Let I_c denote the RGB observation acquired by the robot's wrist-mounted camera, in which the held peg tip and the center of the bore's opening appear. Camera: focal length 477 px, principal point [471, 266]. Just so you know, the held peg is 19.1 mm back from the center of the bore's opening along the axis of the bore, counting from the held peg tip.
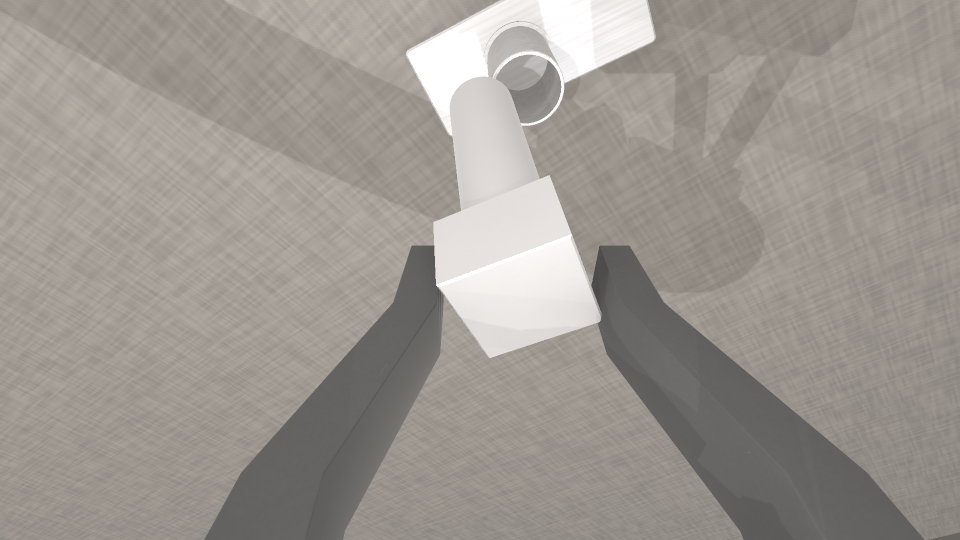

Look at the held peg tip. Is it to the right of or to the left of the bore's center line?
left

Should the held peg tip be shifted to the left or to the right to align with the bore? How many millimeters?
right, 20.3 mm

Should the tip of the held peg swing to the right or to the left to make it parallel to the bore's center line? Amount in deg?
right, 4°

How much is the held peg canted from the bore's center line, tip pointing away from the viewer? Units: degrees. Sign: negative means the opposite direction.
-7

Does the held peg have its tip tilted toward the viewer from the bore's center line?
yes

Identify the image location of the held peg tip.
[481, 108]

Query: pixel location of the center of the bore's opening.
[527, 90]

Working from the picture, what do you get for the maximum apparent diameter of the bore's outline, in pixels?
71 px

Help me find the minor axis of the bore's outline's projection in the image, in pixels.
66 px

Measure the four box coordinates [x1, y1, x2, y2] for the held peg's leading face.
[449, 76, 512, 137]

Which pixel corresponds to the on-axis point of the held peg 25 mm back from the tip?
[488, 138]

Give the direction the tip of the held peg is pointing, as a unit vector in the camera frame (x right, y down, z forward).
[-0.09, -0.69, 0.72]

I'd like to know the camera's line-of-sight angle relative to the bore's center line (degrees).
19°

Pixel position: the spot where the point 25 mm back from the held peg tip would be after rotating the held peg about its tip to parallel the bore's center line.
[482, 132]

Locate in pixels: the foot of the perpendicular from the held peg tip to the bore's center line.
[531, 105]
